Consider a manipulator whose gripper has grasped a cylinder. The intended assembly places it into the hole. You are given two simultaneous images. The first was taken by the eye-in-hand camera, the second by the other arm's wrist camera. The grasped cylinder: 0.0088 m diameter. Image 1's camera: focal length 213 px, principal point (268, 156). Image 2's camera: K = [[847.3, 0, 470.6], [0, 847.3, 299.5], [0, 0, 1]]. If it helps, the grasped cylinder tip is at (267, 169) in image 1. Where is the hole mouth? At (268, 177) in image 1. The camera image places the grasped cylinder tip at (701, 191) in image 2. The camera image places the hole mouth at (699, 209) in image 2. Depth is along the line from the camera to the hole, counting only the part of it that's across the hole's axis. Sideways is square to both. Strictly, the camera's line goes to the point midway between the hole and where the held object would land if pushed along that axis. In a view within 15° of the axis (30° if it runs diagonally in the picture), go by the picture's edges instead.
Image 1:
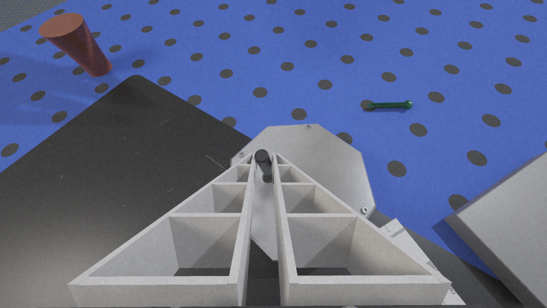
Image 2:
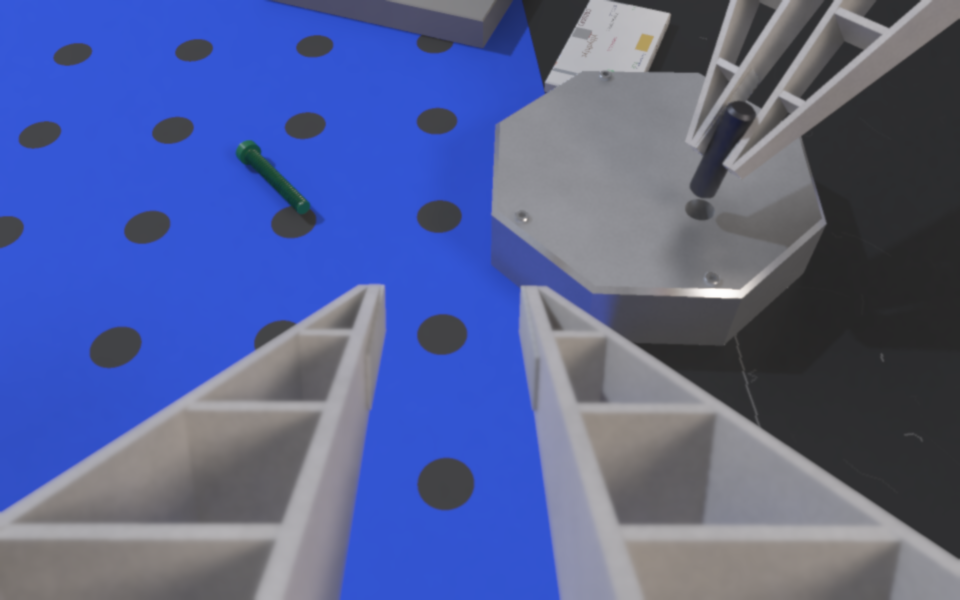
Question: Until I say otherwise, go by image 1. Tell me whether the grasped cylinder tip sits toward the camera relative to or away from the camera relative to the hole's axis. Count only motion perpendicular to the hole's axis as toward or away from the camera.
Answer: away

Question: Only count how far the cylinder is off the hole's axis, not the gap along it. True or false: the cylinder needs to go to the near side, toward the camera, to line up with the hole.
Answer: True

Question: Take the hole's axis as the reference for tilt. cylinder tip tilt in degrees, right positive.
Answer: 5

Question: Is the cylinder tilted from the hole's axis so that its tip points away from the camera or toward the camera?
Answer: away
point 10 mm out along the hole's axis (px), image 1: (267, 172)
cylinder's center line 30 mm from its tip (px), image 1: (261, 156)
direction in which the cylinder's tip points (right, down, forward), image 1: [0.12, 0.32, 0.94]
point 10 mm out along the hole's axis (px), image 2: (706, 187)
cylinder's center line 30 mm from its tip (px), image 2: (739, 115)
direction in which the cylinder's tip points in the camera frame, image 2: [-0.16, 0.64, 0.75]
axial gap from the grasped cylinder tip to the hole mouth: 9.6 mm
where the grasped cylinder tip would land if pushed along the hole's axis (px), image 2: (695, 212)
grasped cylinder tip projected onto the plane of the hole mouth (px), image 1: (268, 174)
